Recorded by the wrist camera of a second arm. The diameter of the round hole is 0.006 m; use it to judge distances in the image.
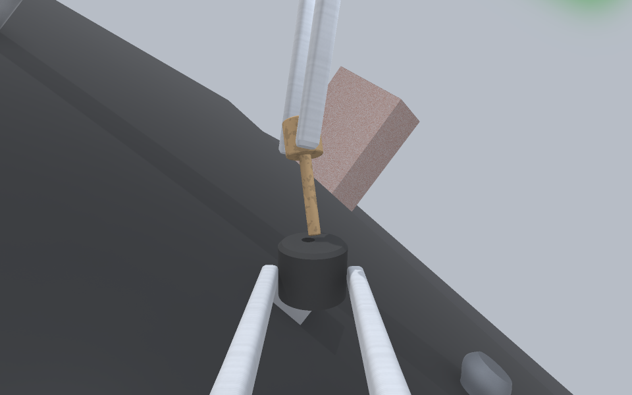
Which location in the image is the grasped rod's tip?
[314, 235]
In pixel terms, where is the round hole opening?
[308, 239]
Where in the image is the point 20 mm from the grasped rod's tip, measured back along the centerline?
[309, 191]
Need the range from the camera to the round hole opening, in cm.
15.7 cm
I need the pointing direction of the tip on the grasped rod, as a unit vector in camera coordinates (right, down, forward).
[0.13, 0.98, -0.13]
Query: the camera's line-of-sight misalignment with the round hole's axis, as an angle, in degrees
70°
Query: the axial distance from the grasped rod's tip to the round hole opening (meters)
0.0018 m
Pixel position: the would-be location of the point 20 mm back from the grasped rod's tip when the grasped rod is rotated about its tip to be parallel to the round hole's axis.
[315, 191]
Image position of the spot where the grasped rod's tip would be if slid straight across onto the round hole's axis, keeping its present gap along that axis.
[308, 236]
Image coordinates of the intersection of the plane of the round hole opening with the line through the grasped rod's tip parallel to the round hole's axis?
[314, 239]
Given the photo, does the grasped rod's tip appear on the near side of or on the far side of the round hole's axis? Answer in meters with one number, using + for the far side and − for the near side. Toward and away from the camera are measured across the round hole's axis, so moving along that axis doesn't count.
0.0009
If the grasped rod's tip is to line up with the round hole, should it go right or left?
Left
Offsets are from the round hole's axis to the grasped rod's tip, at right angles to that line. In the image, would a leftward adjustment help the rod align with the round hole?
Yes
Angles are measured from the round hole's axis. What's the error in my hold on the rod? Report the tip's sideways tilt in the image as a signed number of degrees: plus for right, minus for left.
8°
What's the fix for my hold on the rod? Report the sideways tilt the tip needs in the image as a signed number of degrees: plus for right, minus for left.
-8°
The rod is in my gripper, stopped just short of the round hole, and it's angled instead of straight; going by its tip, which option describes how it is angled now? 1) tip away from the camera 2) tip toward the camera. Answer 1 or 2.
2
